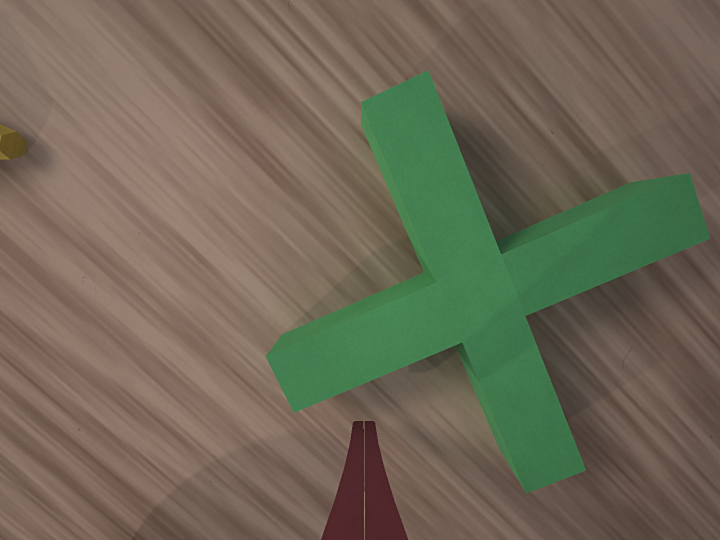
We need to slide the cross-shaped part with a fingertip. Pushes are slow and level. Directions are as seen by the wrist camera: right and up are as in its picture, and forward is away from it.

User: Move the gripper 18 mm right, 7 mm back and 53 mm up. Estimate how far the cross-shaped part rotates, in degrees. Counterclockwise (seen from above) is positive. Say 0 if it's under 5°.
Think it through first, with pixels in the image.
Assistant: The push goes from (364, 426) to (418, 274).
In the image, it goes mostly up.
The center of mass is at (470, 292).
The push's line passes left of the center of mass.
Pushing up, left of the center of mass, turns it clockwise.
Answer: -22

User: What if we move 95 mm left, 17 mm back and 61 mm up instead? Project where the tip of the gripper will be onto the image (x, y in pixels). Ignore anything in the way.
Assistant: (45, 247)

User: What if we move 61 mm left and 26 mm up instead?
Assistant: (191, 352)
